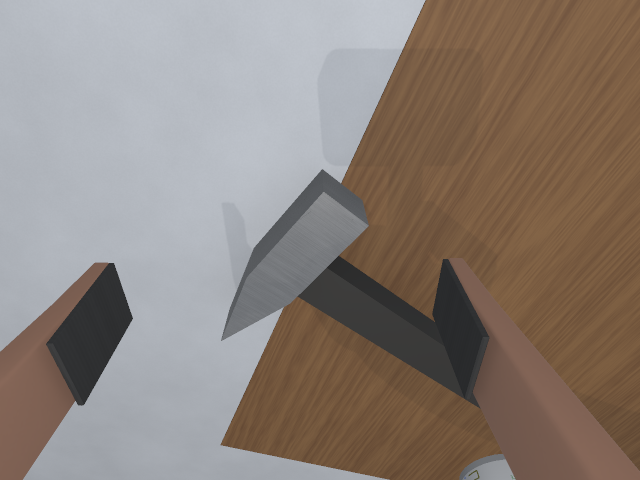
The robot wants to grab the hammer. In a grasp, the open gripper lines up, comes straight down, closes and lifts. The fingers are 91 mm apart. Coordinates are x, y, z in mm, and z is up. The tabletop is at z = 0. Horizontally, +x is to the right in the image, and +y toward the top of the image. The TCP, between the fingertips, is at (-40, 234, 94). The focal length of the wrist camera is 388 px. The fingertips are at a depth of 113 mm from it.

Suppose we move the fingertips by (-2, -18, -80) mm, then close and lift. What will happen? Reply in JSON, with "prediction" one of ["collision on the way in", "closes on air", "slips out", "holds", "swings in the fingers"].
{"prediction": "swings in the fingers"}

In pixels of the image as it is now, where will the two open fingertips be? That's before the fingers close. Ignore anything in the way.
(197, 216) and (383, 214)

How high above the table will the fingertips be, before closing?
15 mm

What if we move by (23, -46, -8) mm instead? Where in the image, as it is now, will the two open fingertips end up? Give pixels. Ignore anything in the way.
(229, 375) and (473, 371)

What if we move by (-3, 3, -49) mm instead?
(167, 206) and (397, 204)
